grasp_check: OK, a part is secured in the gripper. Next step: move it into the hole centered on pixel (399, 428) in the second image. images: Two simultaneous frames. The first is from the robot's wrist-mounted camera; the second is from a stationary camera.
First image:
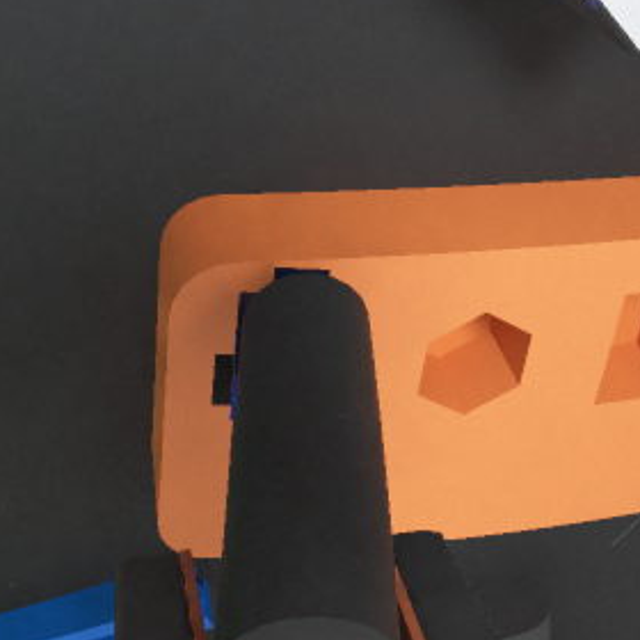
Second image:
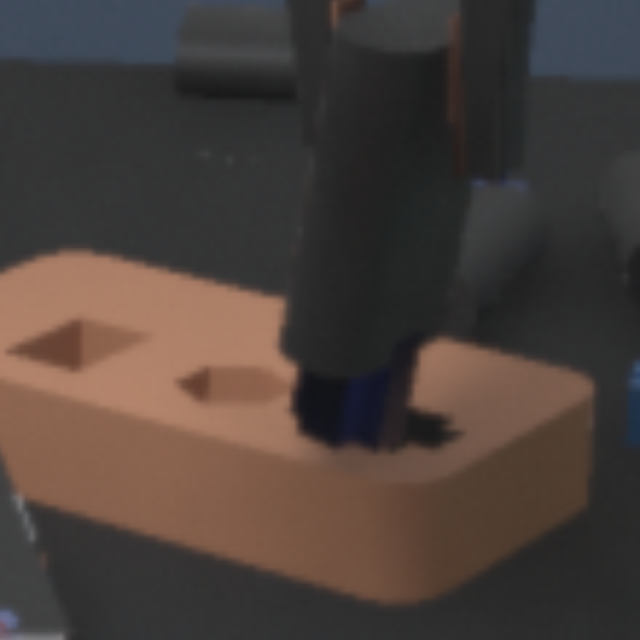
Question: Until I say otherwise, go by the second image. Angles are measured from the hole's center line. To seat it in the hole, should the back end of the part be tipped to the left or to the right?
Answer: left

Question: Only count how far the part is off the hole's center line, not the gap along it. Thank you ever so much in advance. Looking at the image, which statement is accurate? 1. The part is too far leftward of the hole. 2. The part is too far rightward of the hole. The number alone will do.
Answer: 1

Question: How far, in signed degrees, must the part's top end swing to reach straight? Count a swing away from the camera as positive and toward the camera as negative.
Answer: +4°

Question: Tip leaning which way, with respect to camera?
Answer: Away from the camera.

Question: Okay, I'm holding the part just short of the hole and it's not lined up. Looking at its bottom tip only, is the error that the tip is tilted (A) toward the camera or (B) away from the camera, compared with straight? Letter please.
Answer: B

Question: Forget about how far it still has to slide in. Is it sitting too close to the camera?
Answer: Yes

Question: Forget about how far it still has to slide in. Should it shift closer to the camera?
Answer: No

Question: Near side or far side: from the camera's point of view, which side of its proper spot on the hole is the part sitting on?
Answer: Near side
